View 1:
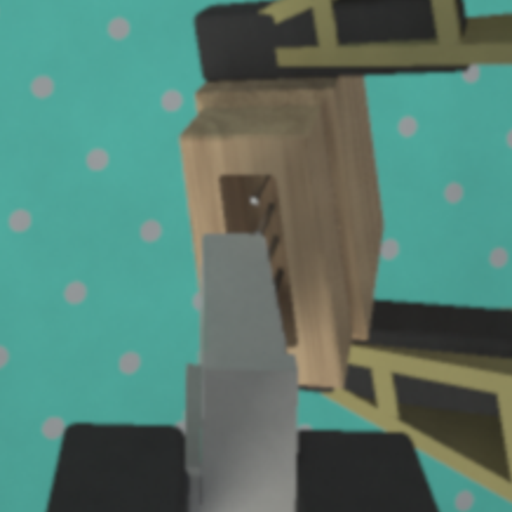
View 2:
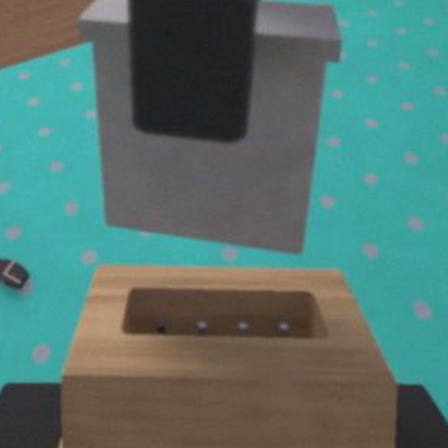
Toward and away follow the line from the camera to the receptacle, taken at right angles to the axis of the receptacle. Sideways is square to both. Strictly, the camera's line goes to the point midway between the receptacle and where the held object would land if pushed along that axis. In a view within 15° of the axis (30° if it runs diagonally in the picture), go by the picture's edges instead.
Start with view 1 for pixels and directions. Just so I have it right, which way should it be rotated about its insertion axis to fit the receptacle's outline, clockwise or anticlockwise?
Anticlockwise

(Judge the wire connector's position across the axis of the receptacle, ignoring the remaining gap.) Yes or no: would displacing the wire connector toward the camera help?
Yes

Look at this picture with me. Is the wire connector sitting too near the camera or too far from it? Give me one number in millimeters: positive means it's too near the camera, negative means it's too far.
-2.2 mm

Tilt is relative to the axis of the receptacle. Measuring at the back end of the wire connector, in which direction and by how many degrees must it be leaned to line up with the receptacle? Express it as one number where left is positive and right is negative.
+16°

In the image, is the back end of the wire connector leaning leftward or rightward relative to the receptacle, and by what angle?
Rightward, 16°

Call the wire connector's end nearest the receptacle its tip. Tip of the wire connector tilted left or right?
Left

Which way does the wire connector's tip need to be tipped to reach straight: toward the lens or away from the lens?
Toward the lens, by 9°.
